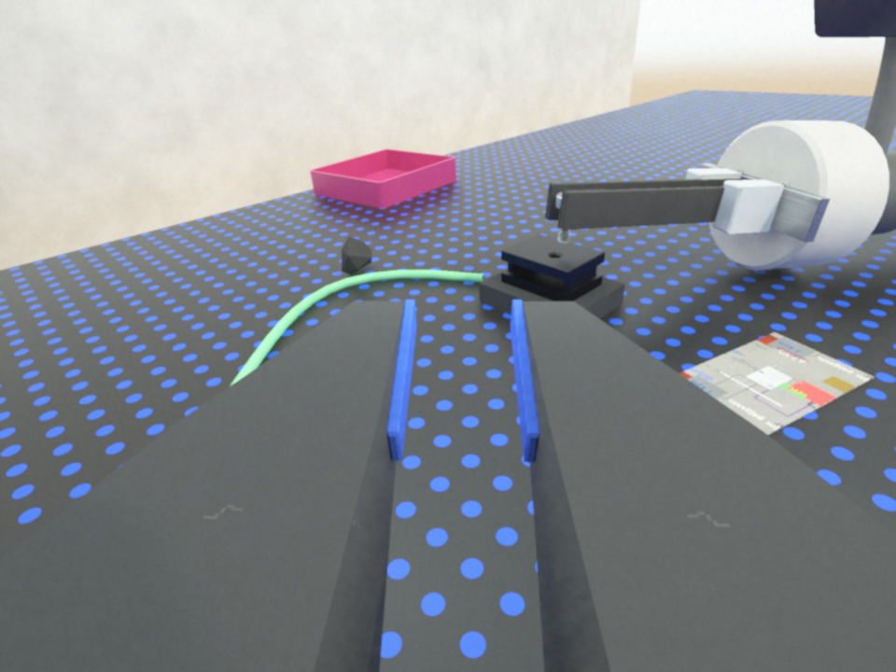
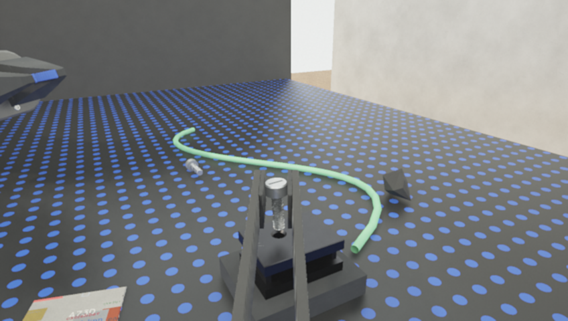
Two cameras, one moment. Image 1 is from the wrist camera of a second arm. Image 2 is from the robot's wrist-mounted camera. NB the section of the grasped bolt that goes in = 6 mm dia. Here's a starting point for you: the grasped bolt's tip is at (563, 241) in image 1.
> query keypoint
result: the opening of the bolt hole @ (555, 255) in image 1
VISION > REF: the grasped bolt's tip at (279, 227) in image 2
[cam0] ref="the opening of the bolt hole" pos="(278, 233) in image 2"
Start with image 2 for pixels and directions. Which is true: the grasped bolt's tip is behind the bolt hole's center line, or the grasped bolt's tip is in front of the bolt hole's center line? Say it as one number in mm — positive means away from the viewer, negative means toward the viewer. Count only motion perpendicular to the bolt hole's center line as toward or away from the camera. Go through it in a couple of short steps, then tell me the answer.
Image 2: lower end at (279, 227), bolt hole at (278, 233)
Image 1: lower end at (563, 241), bolt hole at (555, 255)
Let g be the gap along the axis, d the offset away from image 2's camera, and s the offset to the right in image 2
s ≈ 0.3 mm
In image 2 it looks 3.3 mm out along the axis: 0.83 g + 0.56 d = 3.3
In image 1 it looks 4.1 mm across the axis (right is positive): -0.89 d - 0.46 s = 4.1
Solving: g = 7.2 mm, d = -4.8 mm
Answer: -4.8

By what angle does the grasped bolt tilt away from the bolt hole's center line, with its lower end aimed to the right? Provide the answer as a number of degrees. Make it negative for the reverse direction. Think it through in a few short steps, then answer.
Lower end at (279, 227)
20 mm back along its center line: (276, 192)
If it were straight, that would be at (278, 192)
The difference has a component of 2.0 px to the left
At about 2.03 px/mm, that's 2.0 / 2.03 = 1.0 mm
Its tail end leans asin(1.0 / 20) = 3° that way, so its lower end points to the right
Answer: 3

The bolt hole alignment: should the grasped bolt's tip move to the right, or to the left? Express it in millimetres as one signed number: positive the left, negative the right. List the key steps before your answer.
Lower end at (279, 227), bolt hole at (278, 233)
Gap along the axis ≈ 7.2 mm
Pushed straight in, it lands at (279, 239)
Its miss has a component of 0.5 px to the right
Scale that way ≈ 1.89 px/mm
Offset = 0.5 / 1.89 = 0.3 mm
Answer: 0.3
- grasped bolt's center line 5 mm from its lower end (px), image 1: (564, 232)
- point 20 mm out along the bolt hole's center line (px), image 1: (557, 219)
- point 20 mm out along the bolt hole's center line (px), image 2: (278, 200)
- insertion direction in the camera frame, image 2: [0.01, 0.93, 0.38]
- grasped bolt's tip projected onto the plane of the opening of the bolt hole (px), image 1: (562, 253)
